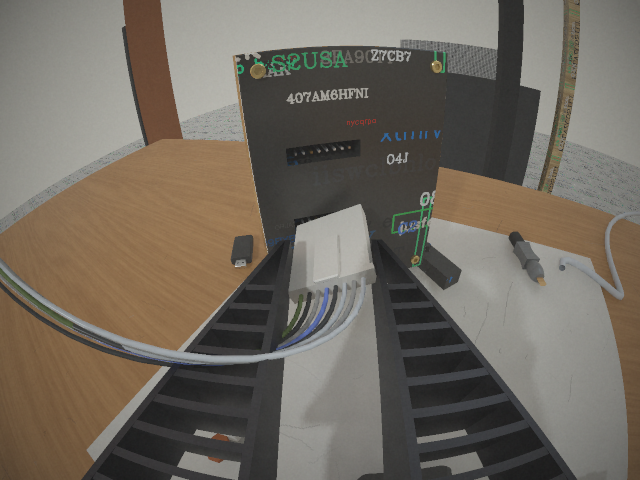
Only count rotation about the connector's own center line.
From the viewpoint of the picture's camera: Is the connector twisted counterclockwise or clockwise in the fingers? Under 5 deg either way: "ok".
Counterclockwise
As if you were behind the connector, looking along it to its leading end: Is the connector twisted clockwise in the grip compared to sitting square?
No
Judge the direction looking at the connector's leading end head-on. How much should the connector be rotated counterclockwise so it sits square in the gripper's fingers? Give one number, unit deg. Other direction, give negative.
22
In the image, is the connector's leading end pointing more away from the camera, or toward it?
Away
